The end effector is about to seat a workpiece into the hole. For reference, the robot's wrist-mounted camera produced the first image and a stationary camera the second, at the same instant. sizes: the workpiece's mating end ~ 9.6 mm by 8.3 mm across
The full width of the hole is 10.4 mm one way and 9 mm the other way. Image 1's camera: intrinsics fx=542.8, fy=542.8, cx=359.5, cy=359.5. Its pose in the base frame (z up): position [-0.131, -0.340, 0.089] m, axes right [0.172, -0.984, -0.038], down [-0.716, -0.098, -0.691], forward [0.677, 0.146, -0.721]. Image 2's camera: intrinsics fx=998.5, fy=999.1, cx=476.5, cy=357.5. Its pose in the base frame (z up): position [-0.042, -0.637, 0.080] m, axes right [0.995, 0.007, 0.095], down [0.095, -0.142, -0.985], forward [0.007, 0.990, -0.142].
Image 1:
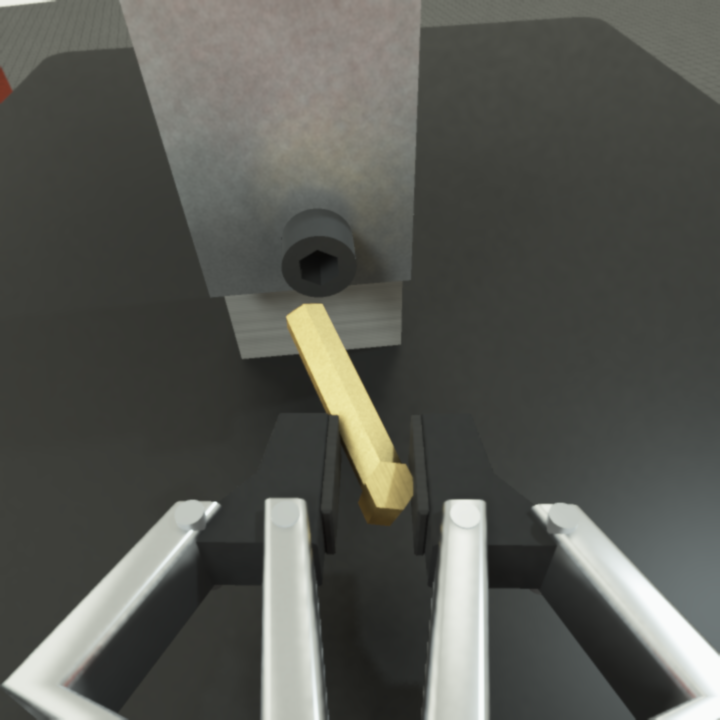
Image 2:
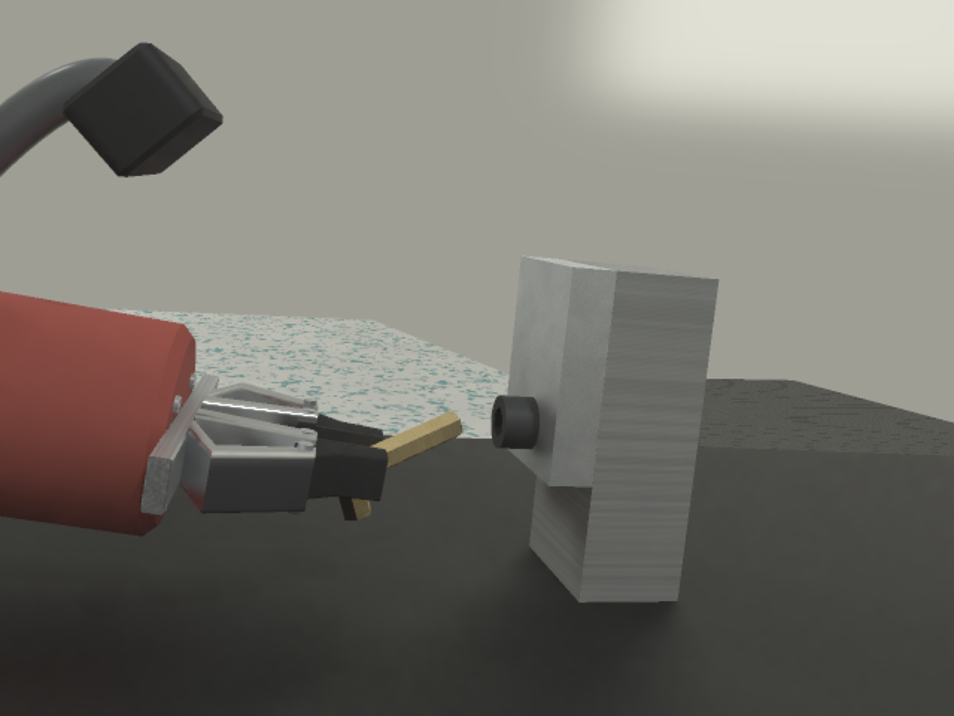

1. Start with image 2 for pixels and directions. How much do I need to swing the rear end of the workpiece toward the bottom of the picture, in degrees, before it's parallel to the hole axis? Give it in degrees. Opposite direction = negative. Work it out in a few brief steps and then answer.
Tip at x=455, y=423
20 mm back along its center line: x=405, y=445
If it were straight, that would be at x=397, y=420
The difference has a component of 24.2 px toward the bottom of the picture
At about 3.07 px/mm, that's 24.2 / 3.07 = 7.9 mm
Its rear end leans asin(7.9 / 20) = 23° that way, so its tip points toward the top of the picture
So: -23
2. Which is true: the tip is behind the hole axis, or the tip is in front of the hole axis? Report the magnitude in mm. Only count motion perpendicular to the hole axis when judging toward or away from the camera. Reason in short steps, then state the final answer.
Image 2: tip at x=455, y=423, hole at x=498, y=421
Image 1: tip at x=303, y=313, hole at x=319, y=268
Let g be the gap along the axis, d the offset away from image 2's camera, and s the offset downward in image 2
s ≈ 1.0 mm
In image 2 it looks 14.2 mm out along the axis: 0.96 g + 0.29 d = 14.2
In image 1 it looks -4.1 mm across the axis (right is positive): -0.97 d + 0.25 s = -4.1
Solving: g = 13.4 mm, d = 4.5 mm
So: 4.5 mm behind
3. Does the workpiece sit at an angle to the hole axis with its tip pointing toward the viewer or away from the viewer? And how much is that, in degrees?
16° away
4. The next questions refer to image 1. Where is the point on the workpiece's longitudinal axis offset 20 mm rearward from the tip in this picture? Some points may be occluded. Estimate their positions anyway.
x=340, y=391
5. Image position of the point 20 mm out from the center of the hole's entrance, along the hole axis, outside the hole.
x=322, y=325
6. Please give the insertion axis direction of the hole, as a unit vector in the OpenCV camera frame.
[-0.09, -0.72, 0.69]
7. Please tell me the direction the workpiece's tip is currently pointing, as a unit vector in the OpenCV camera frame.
[-0.42, -0.83, 0.36]
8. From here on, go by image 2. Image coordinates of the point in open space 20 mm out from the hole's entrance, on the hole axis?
x=440, y=419
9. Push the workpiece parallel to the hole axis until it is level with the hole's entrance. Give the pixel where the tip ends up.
x=494, y=424
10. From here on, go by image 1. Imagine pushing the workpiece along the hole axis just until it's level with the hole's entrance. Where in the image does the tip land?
x=302, y=276
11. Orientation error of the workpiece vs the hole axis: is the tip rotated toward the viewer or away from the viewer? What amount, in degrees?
19° toward
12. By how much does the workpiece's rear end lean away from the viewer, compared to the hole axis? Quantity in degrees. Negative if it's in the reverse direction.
19
